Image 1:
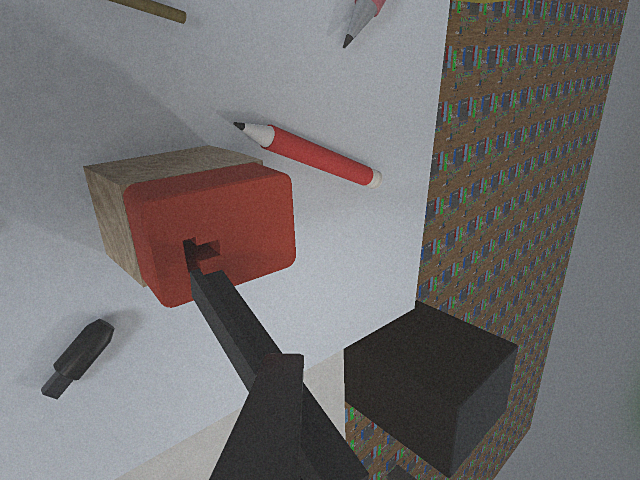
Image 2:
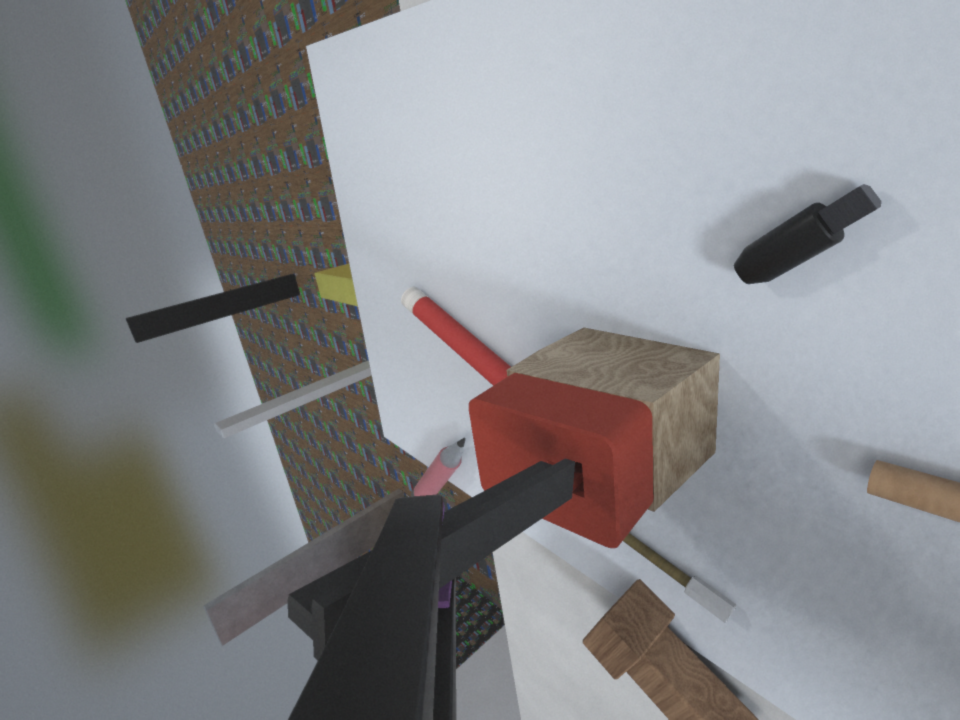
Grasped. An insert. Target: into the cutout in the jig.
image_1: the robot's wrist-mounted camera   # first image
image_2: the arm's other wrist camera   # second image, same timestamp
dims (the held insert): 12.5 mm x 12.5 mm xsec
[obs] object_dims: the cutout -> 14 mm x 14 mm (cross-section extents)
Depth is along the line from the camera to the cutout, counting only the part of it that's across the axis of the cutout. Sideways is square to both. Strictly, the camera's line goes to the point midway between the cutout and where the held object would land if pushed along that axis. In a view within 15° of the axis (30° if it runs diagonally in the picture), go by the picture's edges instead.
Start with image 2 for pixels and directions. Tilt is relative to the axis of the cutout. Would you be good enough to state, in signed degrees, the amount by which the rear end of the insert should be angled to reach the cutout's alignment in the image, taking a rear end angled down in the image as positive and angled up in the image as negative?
+7°
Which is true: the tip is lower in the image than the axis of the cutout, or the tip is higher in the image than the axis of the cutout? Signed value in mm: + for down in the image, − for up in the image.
-2.0
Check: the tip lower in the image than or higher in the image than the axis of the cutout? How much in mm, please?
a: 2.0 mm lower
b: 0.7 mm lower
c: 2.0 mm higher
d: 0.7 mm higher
c
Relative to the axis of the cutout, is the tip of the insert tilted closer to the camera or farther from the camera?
Farther
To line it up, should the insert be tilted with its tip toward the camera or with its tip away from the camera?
Tilt it 12° with its tip toward the camera.
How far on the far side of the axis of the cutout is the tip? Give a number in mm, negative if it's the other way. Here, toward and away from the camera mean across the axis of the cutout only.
-7.5
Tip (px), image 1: (206, 278)
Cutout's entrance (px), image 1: (203, 252)
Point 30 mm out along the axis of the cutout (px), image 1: (236, 281)
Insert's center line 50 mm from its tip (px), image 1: (268, 372)
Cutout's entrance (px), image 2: (564, 475)
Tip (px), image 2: (557, 473)
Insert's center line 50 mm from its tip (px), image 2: (451, 535)
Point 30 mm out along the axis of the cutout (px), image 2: (511, 526)
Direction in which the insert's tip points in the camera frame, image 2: [0.65, -0.14, 0.74]
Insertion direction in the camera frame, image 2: [0.66, -0.37, 0.66]
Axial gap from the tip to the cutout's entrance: 8.1 mm
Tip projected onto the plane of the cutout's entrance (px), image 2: (571, 460)
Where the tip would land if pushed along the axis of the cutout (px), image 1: (198, 270)
